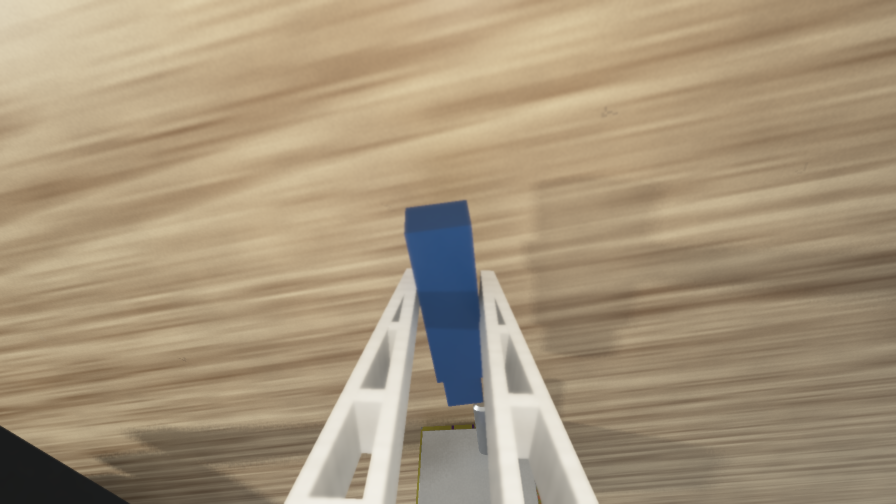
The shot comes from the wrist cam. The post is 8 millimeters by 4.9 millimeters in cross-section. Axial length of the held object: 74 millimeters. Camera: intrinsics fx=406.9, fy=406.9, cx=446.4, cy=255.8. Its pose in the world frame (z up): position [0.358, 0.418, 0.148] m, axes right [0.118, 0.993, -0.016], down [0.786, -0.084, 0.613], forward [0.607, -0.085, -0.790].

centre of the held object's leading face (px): [464, 393]
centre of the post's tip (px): [482, 404]
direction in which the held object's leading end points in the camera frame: [0.12, 0.79, 0.61]
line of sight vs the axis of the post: 32.3°
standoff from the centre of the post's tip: 21.3 mm
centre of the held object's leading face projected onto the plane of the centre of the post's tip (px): [469, 425]
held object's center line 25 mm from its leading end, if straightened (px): [457, 347]
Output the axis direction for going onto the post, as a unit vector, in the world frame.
[1.00, 0.00, 0.00]
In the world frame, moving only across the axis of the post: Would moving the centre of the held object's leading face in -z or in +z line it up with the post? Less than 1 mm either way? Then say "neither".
-z
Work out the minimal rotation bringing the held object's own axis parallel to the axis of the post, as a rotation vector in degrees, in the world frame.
[0, 0, 0]
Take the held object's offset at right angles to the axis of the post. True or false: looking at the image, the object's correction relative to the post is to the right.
True
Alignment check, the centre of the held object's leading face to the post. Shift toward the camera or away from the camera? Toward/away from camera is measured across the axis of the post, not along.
away
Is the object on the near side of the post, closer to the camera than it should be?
Yes
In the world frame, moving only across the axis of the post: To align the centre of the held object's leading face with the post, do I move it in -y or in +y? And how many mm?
5.4 mm +y
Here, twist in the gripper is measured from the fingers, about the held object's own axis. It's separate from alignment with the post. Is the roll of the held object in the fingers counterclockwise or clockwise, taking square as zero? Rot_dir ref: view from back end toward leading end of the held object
counterclockwise
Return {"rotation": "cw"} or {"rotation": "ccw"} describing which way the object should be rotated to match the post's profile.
{"rotation": "cw"}
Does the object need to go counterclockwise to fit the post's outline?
No
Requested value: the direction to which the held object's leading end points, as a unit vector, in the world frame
[1.00, 0.00, 0.00]
